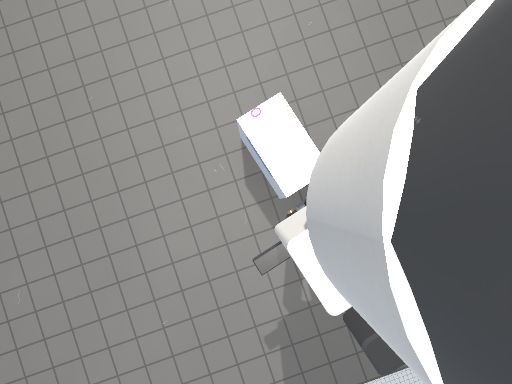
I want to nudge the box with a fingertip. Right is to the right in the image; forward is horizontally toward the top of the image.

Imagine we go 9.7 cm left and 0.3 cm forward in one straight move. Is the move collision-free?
No.
